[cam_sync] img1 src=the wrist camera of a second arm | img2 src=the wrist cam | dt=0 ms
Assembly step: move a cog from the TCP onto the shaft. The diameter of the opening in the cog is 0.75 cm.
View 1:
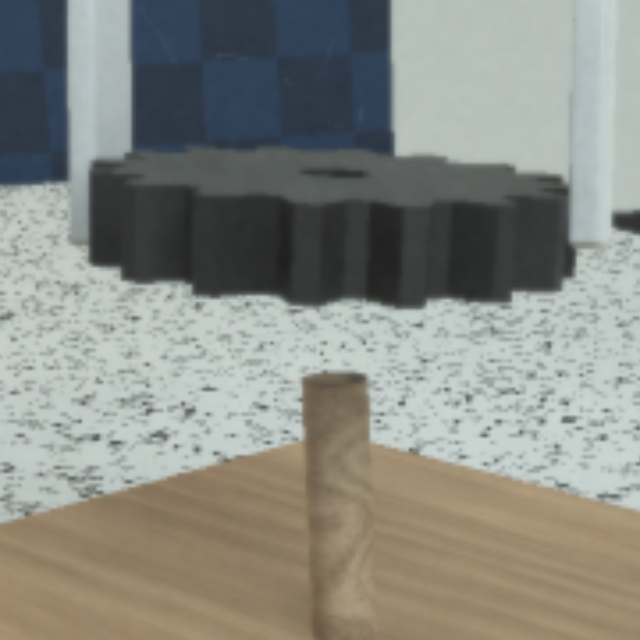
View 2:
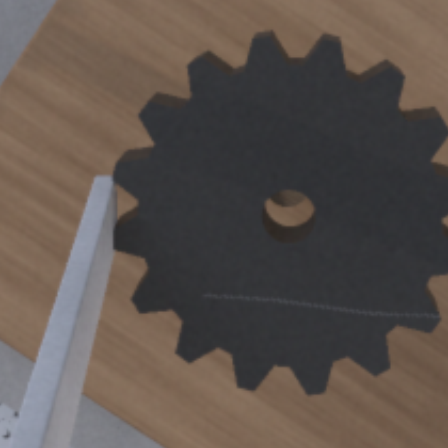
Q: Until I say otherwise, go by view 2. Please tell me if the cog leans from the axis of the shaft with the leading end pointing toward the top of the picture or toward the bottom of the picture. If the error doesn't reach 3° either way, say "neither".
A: neither
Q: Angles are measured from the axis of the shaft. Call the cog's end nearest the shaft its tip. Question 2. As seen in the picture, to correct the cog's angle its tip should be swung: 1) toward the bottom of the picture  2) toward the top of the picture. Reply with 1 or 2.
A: 1
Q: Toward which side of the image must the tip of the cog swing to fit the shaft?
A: Left
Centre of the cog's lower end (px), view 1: (331, 263)
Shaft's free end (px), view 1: (334, 378)
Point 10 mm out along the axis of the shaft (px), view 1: (331, 286)
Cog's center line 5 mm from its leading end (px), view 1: (333, 215)
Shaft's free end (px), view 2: (287, 184)
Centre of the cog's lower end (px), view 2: (290, 200)
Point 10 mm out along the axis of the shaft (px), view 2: (290, 197)
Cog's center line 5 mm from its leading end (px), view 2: (289, 209)
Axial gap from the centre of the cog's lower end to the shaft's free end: 12.4 mm
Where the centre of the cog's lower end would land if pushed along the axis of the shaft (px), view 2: (286, 184)
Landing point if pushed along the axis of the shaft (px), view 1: (335, 379)
